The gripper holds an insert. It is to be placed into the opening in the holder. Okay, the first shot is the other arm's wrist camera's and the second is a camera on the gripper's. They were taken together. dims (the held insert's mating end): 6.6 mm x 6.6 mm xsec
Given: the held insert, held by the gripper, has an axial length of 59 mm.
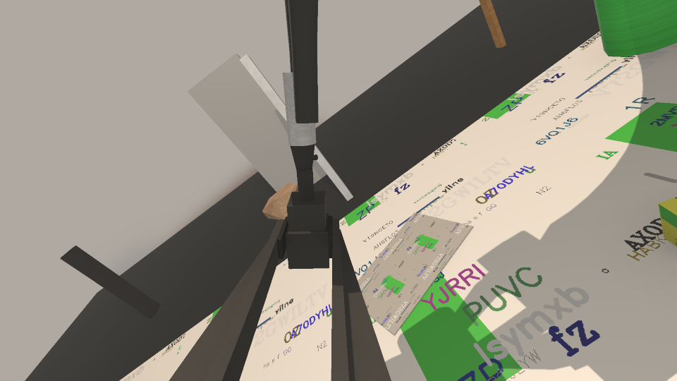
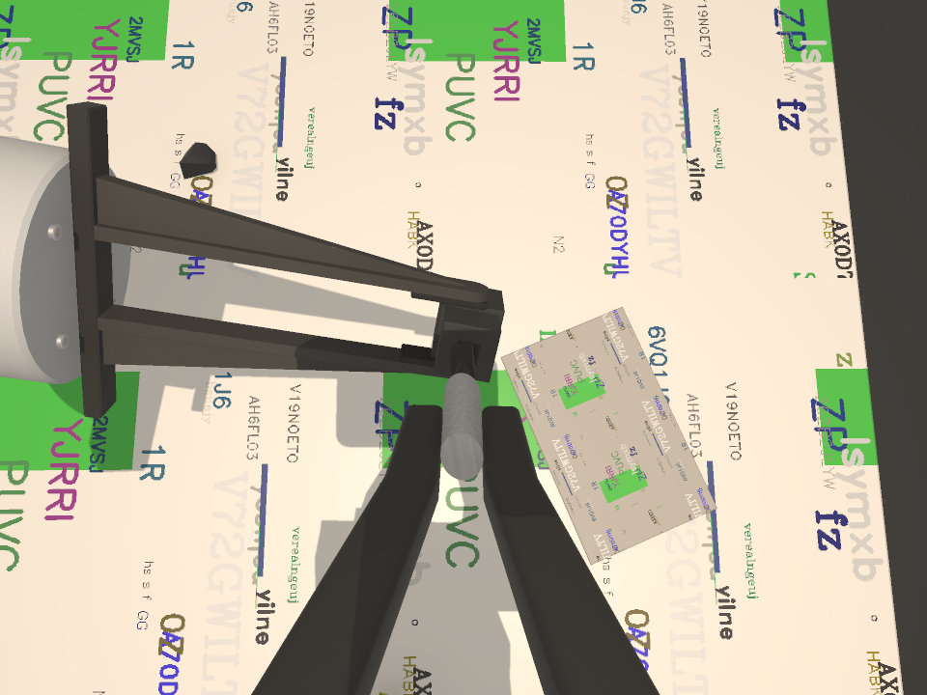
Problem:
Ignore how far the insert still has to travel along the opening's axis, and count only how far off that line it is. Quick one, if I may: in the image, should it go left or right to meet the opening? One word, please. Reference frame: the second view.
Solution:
right
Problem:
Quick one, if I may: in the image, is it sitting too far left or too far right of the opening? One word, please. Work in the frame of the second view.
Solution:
left
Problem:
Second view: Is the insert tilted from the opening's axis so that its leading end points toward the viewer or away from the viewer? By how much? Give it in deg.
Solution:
1° away
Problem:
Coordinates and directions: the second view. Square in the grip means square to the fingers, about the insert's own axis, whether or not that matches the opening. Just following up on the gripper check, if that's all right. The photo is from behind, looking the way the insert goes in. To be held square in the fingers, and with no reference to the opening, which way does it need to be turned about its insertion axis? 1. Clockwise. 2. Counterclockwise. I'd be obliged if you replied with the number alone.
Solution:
1
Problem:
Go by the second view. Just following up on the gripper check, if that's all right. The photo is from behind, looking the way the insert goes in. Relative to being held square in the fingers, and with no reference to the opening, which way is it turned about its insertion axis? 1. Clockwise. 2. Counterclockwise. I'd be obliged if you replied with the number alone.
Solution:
2
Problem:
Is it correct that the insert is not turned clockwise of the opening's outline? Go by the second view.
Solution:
Yes
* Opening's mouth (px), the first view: (307, 197)
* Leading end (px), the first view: (306, 198)
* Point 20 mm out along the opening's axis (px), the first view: (305, 159)
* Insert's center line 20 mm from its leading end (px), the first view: (303, 160)
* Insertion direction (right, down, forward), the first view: [0.01, 0.93, 0.37]
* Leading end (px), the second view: (463, 352)
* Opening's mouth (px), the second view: (467, 353)
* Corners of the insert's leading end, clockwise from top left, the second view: (451, 344), (472, 341), (475, 360), (454, 362)
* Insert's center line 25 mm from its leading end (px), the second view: (462, 388)
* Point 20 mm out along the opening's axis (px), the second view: (467, 382)
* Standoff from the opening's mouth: 0 mm
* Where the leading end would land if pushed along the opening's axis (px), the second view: (463, 351)
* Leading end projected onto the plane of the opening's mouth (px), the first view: (306, 198)
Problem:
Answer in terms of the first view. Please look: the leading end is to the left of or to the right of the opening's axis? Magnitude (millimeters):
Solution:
0 mm
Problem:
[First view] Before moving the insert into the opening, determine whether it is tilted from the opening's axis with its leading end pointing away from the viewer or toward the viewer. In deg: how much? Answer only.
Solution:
0°
